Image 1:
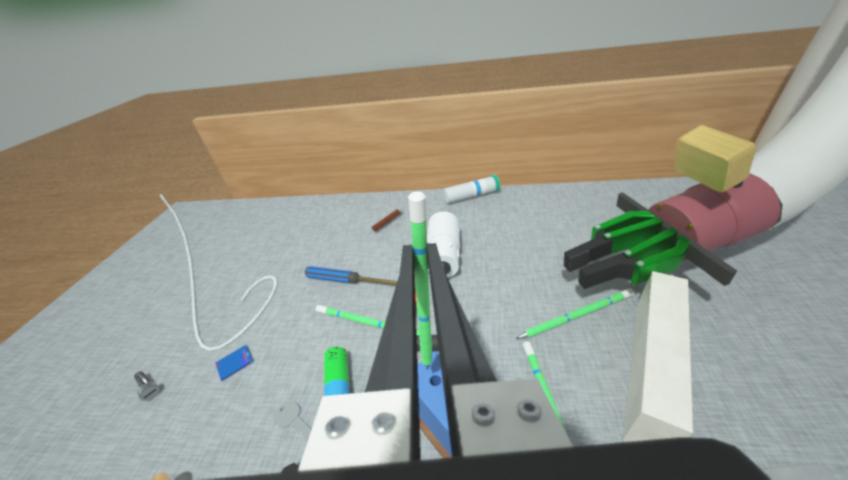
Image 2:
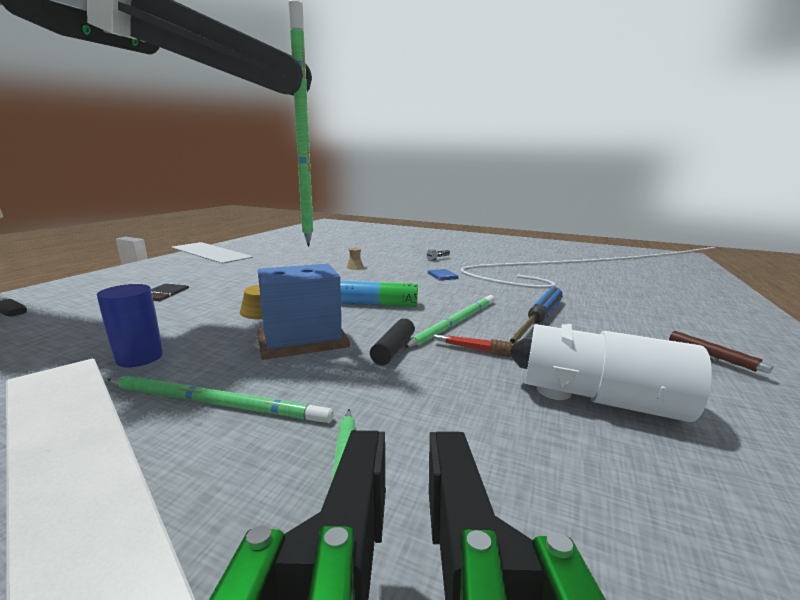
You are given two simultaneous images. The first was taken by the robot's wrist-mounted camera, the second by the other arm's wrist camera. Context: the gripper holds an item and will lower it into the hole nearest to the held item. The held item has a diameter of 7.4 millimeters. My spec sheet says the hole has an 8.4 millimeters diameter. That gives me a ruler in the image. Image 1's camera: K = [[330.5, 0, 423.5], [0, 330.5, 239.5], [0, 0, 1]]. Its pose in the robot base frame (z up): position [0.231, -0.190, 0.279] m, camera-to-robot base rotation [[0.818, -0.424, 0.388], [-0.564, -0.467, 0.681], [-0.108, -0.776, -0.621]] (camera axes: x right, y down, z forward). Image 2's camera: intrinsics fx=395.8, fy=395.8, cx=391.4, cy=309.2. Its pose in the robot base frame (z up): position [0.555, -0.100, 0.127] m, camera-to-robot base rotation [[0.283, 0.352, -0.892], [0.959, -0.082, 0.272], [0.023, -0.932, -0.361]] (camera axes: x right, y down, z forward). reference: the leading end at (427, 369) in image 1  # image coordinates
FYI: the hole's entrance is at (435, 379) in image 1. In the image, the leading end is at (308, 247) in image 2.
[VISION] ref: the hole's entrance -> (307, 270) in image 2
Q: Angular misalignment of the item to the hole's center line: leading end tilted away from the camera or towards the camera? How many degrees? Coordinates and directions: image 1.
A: 2° towards
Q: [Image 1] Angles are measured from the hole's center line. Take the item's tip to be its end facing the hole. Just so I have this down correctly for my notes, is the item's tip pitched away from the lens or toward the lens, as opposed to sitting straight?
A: Toward
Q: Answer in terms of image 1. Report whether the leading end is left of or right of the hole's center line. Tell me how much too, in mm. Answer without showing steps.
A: 4.2 mm left
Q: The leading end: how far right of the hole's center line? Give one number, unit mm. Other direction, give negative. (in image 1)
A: -4.2
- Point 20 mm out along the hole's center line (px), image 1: (432, 364)
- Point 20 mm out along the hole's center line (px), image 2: (305, 241)
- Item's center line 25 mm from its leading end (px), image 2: (306, 210)
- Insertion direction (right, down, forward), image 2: [-0.02, 0.93, 0.36]
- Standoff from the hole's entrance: 15.4 mm
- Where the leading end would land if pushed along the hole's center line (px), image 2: (309, 268)
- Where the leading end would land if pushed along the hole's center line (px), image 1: (429, 380)
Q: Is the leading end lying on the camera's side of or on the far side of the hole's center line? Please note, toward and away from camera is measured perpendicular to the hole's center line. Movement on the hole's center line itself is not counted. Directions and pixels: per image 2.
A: Far side
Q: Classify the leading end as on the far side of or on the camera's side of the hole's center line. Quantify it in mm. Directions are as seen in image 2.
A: 3.8 mm to the far side
